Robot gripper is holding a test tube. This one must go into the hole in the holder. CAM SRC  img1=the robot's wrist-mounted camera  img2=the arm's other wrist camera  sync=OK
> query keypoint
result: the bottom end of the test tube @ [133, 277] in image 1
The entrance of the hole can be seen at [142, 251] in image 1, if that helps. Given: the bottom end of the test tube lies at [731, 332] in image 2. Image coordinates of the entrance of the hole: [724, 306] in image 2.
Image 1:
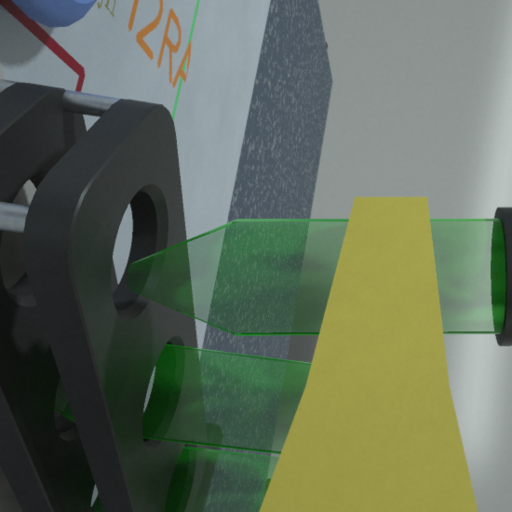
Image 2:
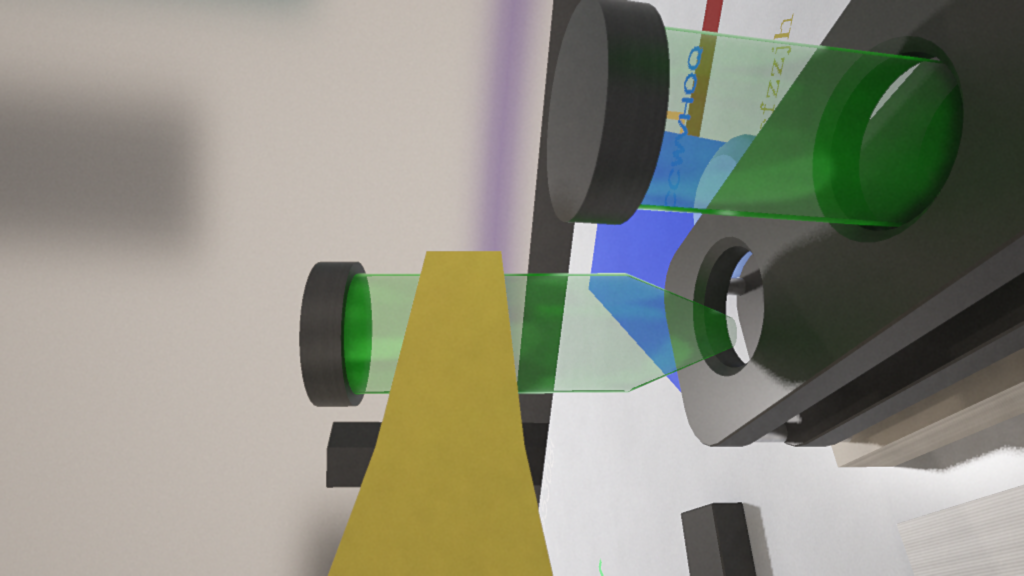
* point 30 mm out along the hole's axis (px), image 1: [274, 270]
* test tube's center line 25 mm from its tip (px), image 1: [246, 276]
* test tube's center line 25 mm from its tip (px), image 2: [617, 332]
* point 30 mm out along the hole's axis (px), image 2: [597, 300]
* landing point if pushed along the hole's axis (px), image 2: [734, 332]
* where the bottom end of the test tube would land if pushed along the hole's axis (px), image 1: [130, 276]

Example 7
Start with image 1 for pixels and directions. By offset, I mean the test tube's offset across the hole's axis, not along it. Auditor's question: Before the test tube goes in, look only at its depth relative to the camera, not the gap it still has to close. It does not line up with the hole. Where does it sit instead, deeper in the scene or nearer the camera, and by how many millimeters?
Nearer the camera, 4.3 mm

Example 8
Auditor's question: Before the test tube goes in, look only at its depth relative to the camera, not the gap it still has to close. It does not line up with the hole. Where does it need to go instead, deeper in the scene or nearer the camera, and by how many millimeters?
Deeper in the scene, 4.3 mm

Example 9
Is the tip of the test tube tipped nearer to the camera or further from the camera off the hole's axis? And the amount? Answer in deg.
5° further

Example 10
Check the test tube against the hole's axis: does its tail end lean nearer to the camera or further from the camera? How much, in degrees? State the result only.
5° nearer

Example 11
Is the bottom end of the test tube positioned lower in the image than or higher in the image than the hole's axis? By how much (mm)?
5.9 mm lower

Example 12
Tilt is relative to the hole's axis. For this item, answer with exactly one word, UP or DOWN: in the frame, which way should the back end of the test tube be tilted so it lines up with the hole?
DOWN

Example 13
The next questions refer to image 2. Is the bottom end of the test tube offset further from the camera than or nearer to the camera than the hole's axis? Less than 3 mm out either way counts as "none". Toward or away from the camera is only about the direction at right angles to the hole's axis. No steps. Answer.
nearer

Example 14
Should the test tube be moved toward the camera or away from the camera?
away from the camera
